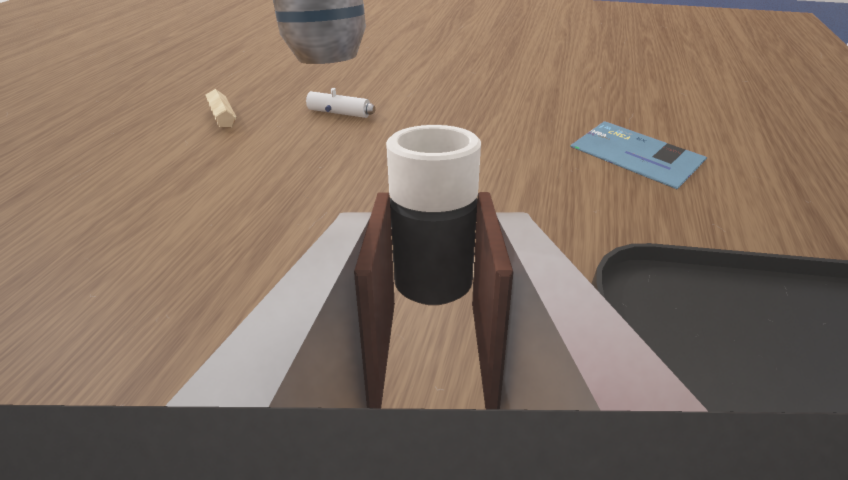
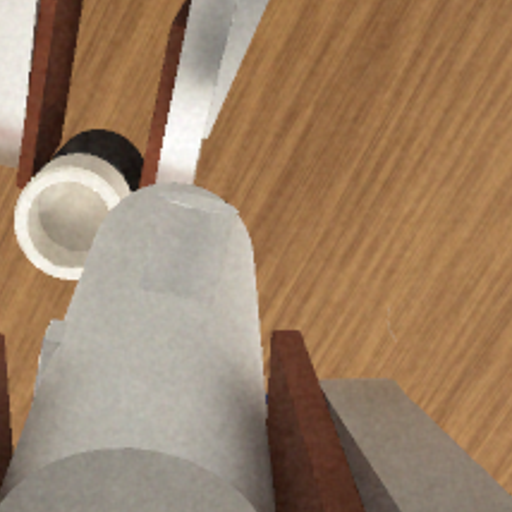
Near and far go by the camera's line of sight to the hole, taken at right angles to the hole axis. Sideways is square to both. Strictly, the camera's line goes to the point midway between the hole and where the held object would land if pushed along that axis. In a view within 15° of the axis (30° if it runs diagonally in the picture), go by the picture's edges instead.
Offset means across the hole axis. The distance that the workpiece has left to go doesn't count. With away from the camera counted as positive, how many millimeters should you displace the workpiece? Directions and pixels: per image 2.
6 mm

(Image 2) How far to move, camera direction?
6 mm away from the camera.

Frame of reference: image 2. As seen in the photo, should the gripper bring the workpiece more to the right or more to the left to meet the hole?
It should bring it more to the left.

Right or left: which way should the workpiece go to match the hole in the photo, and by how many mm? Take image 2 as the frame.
Left, 10 mm

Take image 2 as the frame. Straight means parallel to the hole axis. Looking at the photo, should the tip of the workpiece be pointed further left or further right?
It should be pointed further right.

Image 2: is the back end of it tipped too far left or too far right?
right

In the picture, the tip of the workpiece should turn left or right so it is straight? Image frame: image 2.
right
